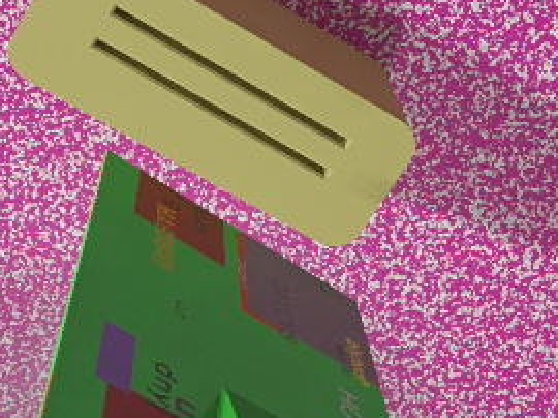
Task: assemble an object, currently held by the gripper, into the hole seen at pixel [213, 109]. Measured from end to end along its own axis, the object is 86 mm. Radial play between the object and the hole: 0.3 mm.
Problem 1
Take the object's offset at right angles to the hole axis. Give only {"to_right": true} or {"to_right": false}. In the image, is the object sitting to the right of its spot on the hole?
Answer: {"to_right": true}
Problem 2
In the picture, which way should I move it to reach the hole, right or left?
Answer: left
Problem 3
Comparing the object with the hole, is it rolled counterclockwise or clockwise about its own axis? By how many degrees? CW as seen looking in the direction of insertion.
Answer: Clockwise, 3 degrees
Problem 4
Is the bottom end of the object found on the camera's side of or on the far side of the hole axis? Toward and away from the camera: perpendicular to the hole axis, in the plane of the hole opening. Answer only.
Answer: Far side
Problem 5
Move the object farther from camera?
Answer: No
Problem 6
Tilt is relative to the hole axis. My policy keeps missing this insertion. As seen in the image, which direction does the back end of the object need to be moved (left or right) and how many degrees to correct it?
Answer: Left, 2 degrees
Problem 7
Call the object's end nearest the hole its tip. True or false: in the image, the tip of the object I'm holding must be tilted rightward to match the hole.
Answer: True
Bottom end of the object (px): [233, 228]
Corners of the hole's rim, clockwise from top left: [100, 40], [326, 169], [321, 175], [96, 47]
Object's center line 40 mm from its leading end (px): [242, 361]
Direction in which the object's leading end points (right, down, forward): [-0.04, -0.23, 0.97]
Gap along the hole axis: 26.6 mm
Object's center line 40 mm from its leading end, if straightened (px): [230, 362]
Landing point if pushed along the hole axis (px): [235, 168]
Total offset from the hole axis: 13.6 mm
